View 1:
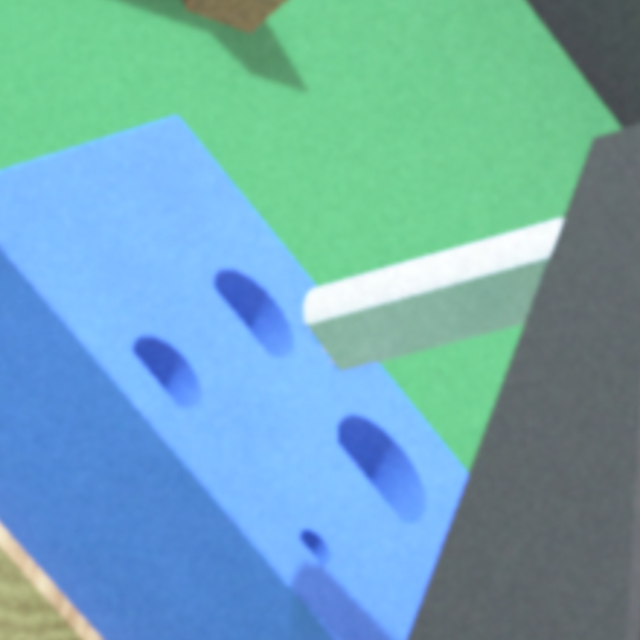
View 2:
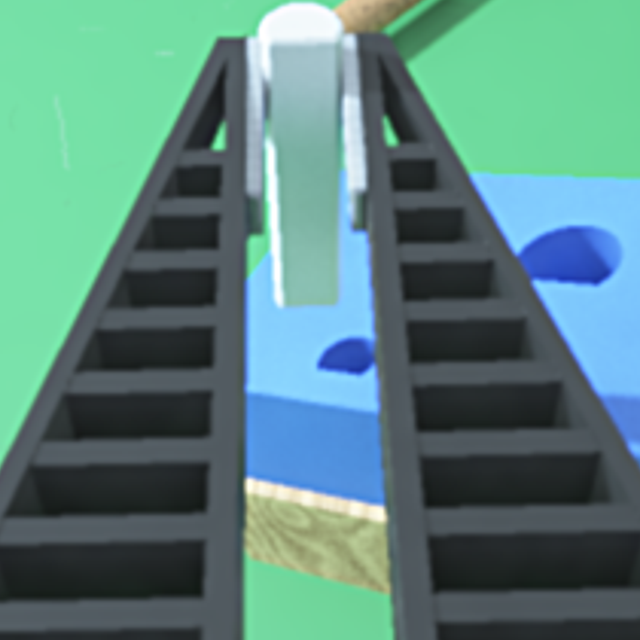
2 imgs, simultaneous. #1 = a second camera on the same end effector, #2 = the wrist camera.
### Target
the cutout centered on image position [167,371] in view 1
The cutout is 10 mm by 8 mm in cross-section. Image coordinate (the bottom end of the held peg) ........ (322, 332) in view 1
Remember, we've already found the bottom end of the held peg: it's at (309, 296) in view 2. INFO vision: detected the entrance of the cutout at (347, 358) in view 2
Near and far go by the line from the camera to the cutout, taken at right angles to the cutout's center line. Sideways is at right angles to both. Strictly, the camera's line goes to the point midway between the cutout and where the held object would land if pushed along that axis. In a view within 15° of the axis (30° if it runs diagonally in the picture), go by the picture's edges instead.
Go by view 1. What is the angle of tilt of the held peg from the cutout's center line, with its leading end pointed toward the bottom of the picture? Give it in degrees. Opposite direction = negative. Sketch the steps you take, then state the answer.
Leading end at (322, 332)
20 mm back along its center line: (501, 283)
If it were straight, that would be at (467, 219)
The difference has a component of 70.7 px toward the bottom of the picture
At about 10.13 px/mm, that's 70.7 / 10.13 = 7.0 mm
Its tail end leans asin(7.0 / 20) = 20° that way, so its leading end points toward the top of the picture
Answer: -20

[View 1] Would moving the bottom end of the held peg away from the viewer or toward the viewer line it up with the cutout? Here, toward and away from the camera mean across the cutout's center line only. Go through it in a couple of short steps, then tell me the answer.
View 1: leading end at (322, 332), cutout at (167, 371)
View 2: leading end at (309, 296), cutout at (347, 358)
Let g be the gap along the axis, d the offset away from view 1's camera, and s the offset downward in view 1
s ≈ 7.0 mm
In view 1 it looks 14.4 mm out along the axis: 0.86 g + 0.51 d - 0.01 s = 14.4
In view 2 it looks -1.5 mm across the axis (right is positive): 0.67 d + 0.74 s = -1.5
Solving: g = 22.7 mm, d = -10.0 mm
Answer: away

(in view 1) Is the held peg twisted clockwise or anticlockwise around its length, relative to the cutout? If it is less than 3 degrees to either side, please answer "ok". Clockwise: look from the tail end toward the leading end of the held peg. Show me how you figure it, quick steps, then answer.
Across its leading end, its midline runs from (304, 305) to (340, 358)
Matched to the cutout, that would run from (309, 296) to (336, 368)
So it's rolled about 29° anticlockwise
Answer: anticlockwise
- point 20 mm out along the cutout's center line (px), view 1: (293, 270)
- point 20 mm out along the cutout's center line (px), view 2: (305, 260)
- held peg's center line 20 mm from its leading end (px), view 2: (306, 190)
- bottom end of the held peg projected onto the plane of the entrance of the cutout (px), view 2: (359, 411)
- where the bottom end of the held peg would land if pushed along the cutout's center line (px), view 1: (172, 449)

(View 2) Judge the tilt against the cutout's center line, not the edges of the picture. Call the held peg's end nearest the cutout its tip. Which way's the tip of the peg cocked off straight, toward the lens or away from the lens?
Away

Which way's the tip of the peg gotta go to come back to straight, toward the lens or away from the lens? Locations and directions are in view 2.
Toward
